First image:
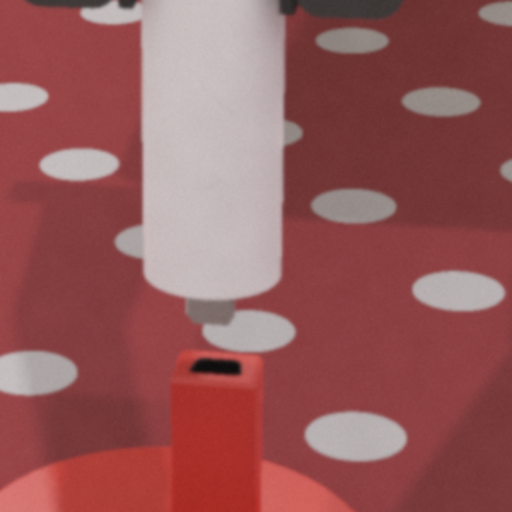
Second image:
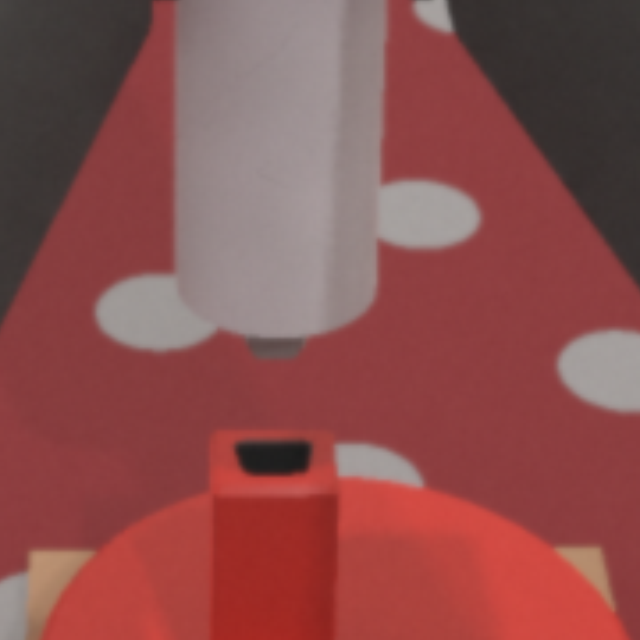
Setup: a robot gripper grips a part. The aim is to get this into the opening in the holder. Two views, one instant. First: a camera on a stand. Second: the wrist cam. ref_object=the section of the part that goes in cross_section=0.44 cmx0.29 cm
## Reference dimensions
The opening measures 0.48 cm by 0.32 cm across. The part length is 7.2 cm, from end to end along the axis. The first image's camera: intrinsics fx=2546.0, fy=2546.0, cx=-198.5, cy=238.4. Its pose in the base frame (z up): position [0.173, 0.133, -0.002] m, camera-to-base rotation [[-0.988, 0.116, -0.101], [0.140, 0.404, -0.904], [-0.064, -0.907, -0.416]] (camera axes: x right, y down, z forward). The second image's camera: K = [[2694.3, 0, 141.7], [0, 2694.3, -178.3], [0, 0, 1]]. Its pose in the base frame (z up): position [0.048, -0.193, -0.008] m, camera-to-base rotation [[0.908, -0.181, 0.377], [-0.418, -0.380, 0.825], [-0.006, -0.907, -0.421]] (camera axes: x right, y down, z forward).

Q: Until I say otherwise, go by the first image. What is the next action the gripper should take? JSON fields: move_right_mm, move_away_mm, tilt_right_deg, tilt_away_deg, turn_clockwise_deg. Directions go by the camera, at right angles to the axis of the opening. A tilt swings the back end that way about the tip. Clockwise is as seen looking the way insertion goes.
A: {"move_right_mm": 0.5, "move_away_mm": 2.7, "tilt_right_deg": 0, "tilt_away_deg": 0, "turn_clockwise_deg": 0}
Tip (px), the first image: [212, 319]
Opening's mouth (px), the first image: [217, 366]
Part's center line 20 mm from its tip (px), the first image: [212, 117]
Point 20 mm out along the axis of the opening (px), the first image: [217, 170]
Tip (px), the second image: [275, 348]
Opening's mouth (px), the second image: [274, 457]
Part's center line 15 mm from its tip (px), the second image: [278, 142]
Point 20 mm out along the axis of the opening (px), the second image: [279, 185]
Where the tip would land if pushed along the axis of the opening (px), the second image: [273, 429]
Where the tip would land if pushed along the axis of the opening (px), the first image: [211, 379]
